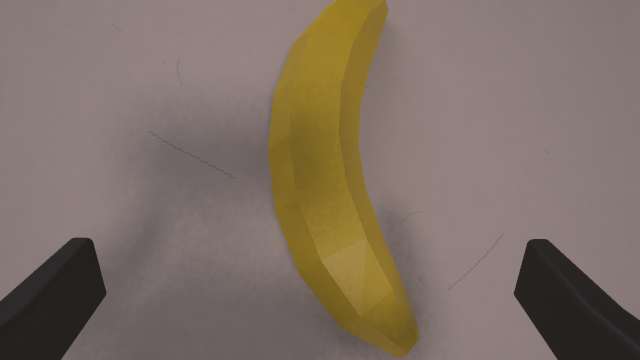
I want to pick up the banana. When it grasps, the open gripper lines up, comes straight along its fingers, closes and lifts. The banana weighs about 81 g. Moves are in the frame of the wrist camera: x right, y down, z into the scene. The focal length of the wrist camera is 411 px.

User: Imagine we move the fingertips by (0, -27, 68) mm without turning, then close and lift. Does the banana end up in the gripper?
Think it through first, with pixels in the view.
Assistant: Open fingertips: (198, 155) and (429, 157)
Their height above the table: 16 mm
Way in: clear.
The fingers overlap it by 23 mm from their tips.
Width at the pads: 34 mm
Once gripped, the pads press on it about 10° from head-on.
Weight: about 81 g
Center of mass: (332, 149)
The pads can hold that.
Answer: Yes

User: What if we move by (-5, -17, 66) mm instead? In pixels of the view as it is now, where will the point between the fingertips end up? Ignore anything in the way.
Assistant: (301, 182)

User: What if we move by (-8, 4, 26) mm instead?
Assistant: (284, 263)

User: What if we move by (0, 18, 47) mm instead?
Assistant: (314, 294)

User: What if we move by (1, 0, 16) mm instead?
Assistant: (317, 254)

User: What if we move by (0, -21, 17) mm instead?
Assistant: (313, 165)

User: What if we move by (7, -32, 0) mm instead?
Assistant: (348, 113)
